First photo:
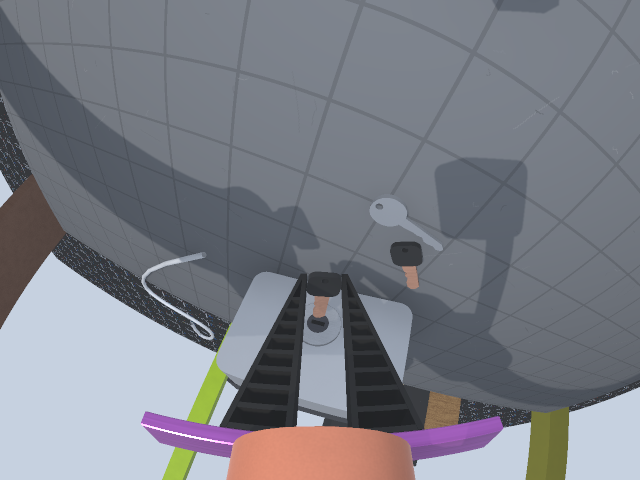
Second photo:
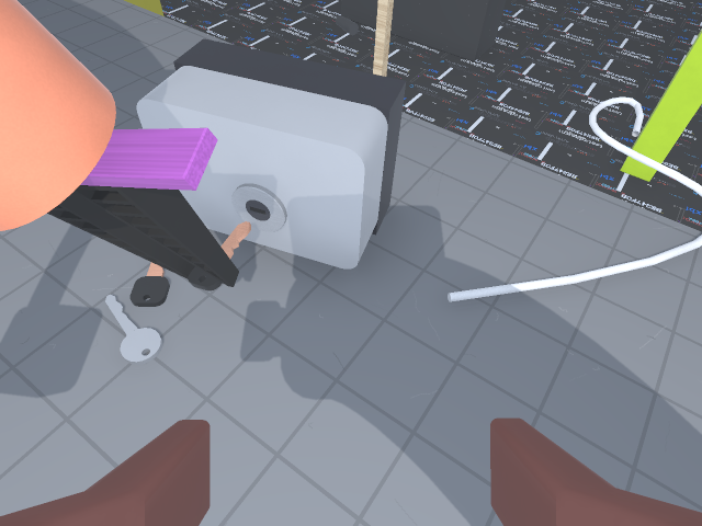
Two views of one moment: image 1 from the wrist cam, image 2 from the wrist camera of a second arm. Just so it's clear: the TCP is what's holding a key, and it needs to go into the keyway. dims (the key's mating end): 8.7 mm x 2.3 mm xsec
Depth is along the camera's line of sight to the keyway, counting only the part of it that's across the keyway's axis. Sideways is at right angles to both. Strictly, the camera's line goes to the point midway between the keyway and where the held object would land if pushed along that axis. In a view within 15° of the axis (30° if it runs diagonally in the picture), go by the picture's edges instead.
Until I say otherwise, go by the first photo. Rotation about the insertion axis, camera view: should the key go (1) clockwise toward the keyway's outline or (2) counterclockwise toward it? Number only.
1
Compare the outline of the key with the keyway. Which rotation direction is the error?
Counterclockwise
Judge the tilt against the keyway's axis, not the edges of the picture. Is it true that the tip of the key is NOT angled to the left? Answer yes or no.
no
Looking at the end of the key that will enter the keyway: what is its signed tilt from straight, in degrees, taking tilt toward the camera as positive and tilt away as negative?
3°
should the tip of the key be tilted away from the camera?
yes
